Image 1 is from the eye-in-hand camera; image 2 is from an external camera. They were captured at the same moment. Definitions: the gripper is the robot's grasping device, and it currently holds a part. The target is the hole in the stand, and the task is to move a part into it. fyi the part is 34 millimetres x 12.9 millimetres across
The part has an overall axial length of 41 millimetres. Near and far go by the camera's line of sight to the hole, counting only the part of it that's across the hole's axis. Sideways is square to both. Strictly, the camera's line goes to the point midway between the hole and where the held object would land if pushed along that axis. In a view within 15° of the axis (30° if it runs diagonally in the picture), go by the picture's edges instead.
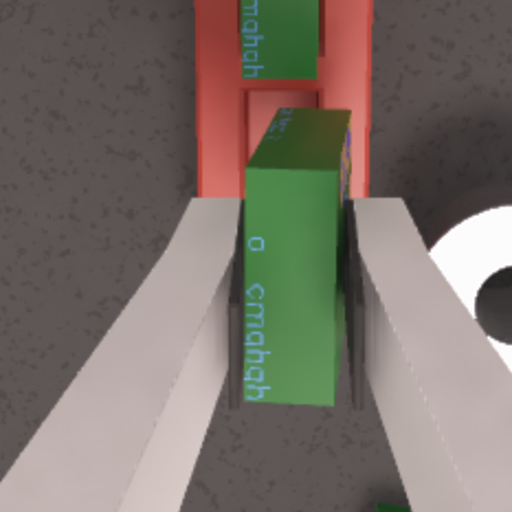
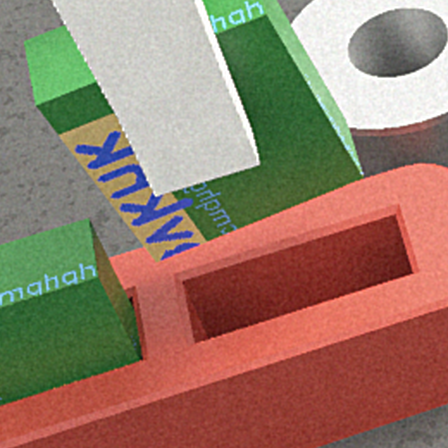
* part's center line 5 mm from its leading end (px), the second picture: (240, 172)
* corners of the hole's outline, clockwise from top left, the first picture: (243, 92), (318, 93), (317, 264), (245, 264)
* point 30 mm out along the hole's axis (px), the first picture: (278, 252)
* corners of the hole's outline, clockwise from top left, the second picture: (180, 276), (394, 209), (412, 269), (192, 339)
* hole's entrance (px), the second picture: (295, 273)
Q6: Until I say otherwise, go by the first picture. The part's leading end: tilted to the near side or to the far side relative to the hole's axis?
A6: far side
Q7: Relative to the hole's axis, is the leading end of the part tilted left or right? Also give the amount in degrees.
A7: right, 6°
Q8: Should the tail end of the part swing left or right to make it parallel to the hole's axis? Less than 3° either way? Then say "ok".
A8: right
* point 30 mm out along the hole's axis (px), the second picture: (244, 143)
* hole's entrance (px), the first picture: (281, 180)
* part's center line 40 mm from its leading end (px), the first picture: (290, 284)
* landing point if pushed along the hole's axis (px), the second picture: (277, 250)
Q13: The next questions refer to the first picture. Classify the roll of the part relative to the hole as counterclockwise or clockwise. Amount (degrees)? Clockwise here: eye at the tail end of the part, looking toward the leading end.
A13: 0°
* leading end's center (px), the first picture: (314, 202)
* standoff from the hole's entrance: 14 mm
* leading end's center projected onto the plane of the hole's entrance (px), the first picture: (313, 170)
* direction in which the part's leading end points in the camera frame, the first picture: [0.09, -0.09, 0.99]
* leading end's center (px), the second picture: (252, 190)
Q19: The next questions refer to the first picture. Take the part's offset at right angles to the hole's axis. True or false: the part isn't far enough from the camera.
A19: True
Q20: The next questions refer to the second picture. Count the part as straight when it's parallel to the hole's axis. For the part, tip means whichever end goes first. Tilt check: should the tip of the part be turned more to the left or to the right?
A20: left
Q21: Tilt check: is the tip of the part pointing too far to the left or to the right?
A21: right
